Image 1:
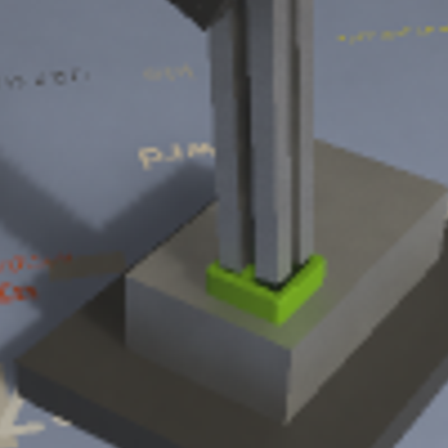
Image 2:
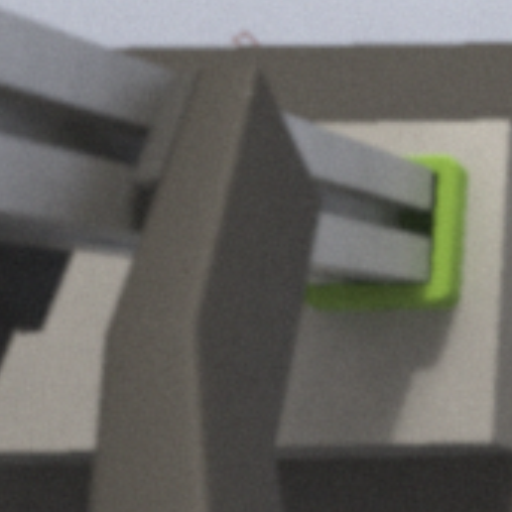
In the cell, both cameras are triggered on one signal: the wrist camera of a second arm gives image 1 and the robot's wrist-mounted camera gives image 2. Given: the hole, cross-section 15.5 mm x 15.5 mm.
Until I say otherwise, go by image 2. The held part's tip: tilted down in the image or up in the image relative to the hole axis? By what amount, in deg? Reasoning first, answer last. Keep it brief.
Tip at (373, 225)
50 mm back along its center line: (202, 184)
If it were straight, that would be at (225, 129)
The difference has a component of 54.5 px down in the image
At about 9.43 px/mm, that's 54.5 / 9.43 = 5.8 mm
Its back end leans asin(5.8 / 50) = 7° that way, so its tip points up in the image
Final answer: Up, 7°
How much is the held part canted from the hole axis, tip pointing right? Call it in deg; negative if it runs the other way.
+2
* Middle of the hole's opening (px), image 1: (266, 263)
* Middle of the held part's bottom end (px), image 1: (267, 259)
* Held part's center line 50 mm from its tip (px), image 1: (261, 43)
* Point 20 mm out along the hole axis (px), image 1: (271, 187)
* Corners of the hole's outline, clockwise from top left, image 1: (217, 268), (255, 235), (314, 259), (277, 293)
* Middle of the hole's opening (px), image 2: (376, 228)
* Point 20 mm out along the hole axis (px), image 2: (326, 195)
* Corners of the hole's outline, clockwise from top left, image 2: (323, 172), (439, 170), (431, 284), (313, 286)
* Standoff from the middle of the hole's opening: 1.3 mm
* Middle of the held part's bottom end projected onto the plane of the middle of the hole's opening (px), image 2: (376, 227)
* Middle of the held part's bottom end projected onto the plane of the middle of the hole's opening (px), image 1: (266, 263)
